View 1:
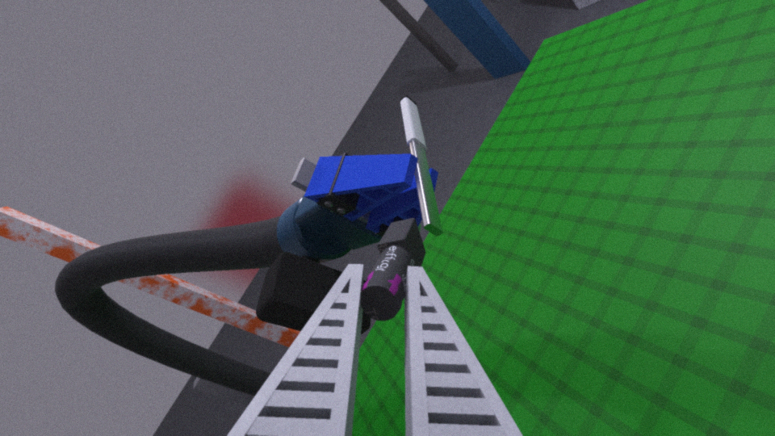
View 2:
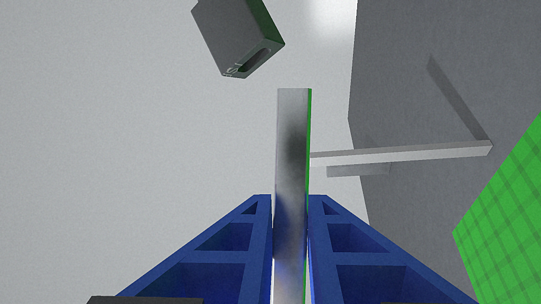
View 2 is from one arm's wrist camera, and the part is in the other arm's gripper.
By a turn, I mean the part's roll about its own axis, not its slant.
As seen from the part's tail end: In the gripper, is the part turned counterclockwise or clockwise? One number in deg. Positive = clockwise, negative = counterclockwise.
-21.0
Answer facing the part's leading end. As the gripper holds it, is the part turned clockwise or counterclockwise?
Clockwise
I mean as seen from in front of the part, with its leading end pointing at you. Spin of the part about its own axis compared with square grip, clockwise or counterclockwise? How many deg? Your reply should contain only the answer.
Clockwise, 21.0°
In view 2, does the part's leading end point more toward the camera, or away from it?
Toward
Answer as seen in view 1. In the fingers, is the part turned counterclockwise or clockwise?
Counterclockwise
